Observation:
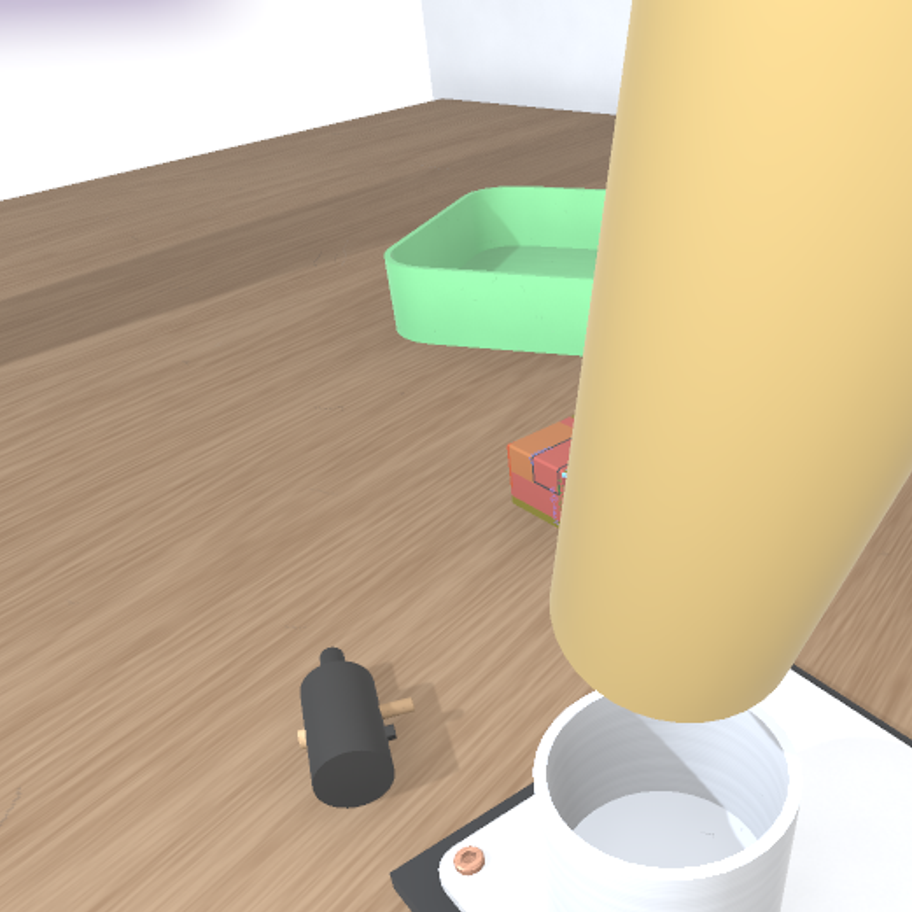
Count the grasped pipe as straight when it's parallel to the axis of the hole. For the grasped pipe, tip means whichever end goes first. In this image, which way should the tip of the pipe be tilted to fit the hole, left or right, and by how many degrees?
Right, 10 degrees

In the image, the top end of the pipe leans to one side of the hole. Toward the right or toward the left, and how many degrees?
Toward the right, 10°

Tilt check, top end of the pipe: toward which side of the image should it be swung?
Left

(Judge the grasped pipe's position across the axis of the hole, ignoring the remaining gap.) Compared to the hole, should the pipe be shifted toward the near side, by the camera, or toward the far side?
Toward the near side, 7.6 mm.

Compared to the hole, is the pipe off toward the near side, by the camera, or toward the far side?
Toward the far side, 7.6 mm.

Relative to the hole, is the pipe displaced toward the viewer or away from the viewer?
Away from the viewer

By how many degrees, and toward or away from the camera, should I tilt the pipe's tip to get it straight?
18 degrees, toward the camera.

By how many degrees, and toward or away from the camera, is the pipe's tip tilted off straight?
18 degrees, away from the camera.
